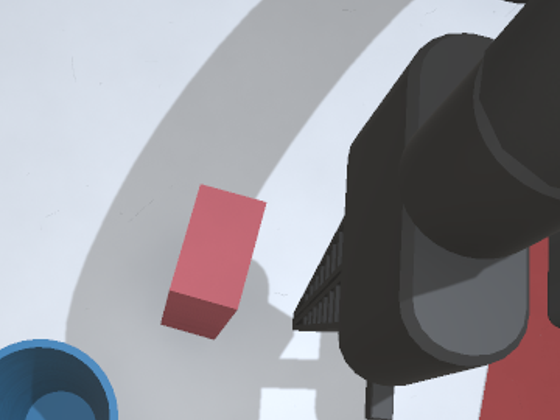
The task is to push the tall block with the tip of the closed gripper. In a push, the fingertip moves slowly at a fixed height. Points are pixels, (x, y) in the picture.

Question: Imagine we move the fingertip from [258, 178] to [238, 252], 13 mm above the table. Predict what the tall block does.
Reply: It slides, and turns clockwise by about 20° (seen from above).
